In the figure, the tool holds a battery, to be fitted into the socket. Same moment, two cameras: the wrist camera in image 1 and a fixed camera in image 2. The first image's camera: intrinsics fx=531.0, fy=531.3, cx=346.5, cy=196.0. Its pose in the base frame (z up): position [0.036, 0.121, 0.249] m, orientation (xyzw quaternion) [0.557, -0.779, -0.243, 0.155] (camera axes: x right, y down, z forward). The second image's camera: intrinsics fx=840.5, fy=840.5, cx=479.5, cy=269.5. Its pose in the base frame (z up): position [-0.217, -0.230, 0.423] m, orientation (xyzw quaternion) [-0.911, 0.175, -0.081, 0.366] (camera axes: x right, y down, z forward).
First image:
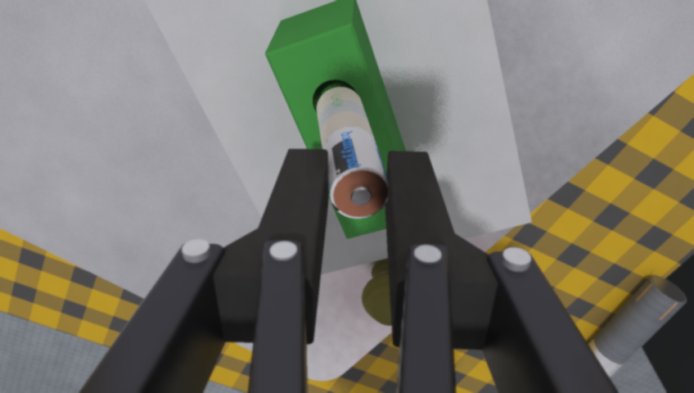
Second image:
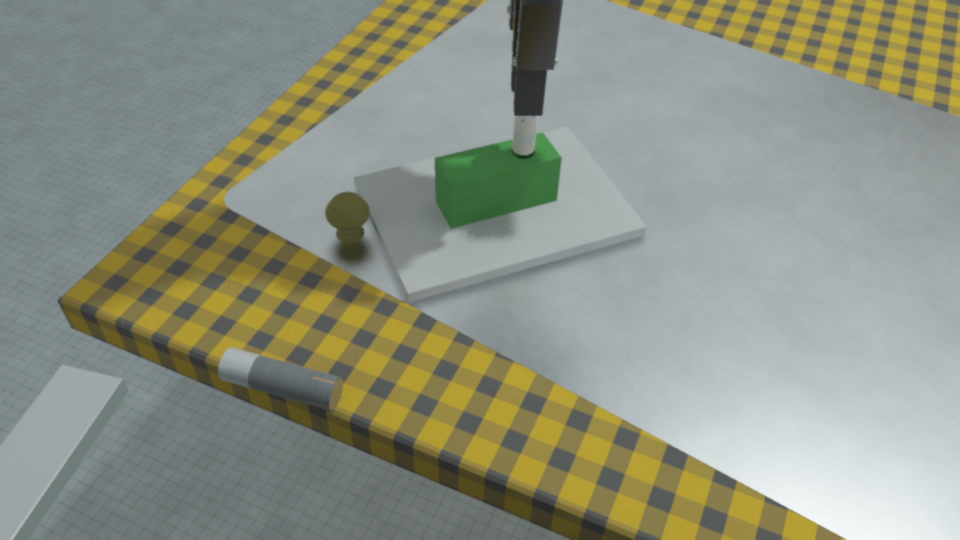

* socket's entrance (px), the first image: [335, 101]
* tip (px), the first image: [339, 108]
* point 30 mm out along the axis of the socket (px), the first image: [330, 146]
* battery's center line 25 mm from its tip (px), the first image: [348, 145]
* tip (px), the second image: [523, 147]
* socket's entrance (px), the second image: [522, 151]
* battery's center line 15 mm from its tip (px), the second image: [525, 130]
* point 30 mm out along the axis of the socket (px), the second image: [525, 112]
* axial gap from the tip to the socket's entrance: 4.8 mm
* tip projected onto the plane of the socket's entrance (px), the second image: [522, 153]
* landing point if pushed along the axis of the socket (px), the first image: [340, 102]
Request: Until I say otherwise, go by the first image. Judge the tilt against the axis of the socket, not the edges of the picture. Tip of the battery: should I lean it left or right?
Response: Right.
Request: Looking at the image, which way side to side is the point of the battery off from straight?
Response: Left
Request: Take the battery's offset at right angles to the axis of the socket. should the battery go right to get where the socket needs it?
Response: no
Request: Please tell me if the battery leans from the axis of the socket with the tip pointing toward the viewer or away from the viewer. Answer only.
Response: away
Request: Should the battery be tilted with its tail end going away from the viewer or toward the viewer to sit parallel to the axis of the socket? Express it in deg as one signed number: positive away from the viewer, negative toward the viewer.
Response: +1.5
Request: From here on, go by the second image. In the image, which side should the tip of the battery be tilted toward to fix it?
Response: Right
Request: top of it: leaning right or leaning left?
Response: right
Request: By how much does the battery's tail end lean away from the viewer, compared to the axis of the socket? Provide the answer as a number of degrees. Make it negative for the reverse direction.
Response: -7.9
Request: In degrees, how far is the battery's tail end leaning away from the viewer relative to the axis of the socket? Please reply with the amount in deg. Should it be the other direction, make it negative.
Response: -7.9
